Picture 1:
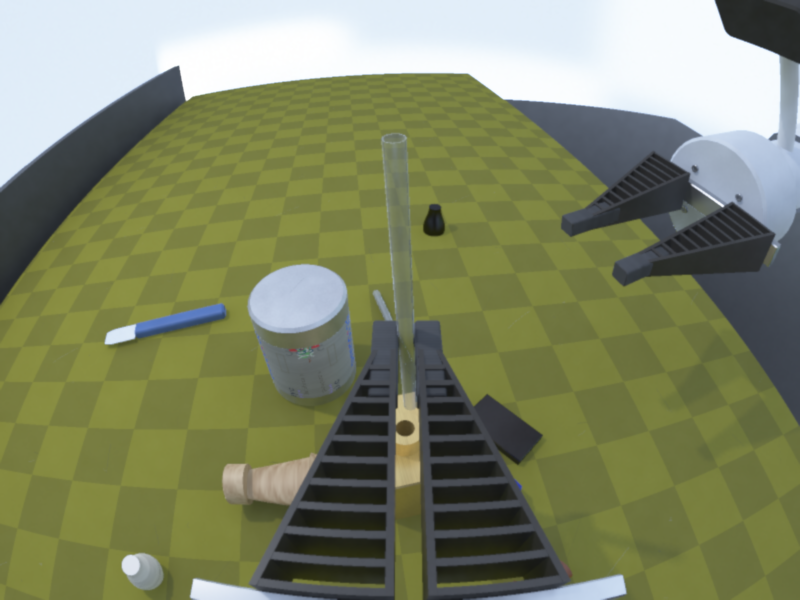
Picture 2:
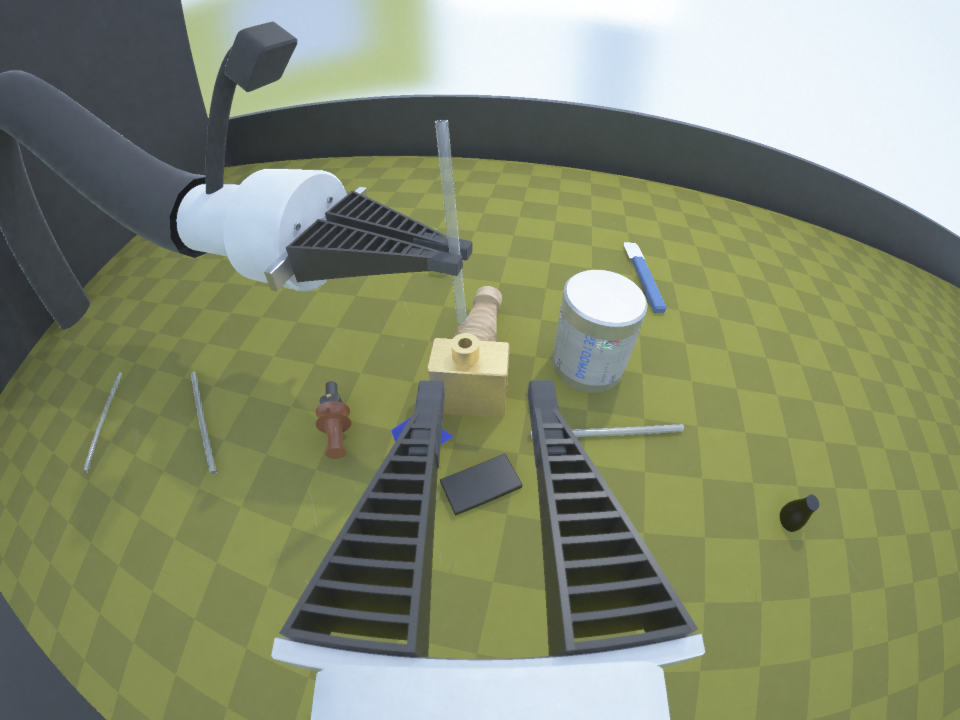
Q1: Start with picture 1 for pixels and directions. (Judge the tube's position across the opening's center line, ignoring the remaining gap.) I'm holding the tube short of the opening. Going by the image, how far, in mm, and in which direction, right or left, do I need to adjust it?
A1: 2.1 mm, left
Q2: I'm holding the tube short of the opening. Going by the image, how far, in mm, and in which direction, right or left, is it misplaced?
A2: 2.1 mm, right
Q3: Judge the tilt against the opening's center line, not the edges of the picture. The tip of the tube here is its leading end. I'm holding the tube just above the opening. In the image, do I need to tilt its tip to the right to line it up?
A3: No
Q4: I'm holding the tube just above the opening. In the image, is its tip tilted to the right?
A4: Yes
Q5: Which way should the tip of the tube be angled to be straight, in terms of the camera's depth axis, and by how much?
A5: Toward the camera, 4°
